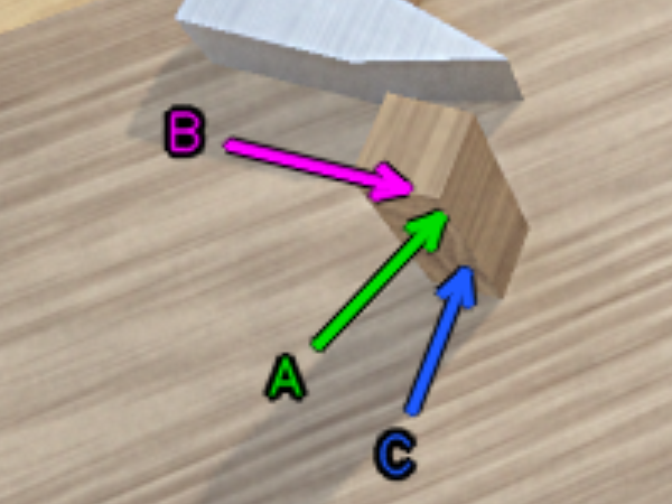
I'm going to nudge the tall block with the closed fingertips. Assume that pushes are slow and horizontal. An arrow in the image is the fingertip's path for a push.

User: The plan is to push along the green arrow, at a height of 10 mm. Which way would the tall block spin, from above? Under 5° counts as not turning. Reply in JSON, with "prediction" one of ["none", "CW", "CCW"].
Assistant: {"prediction": "CW"}
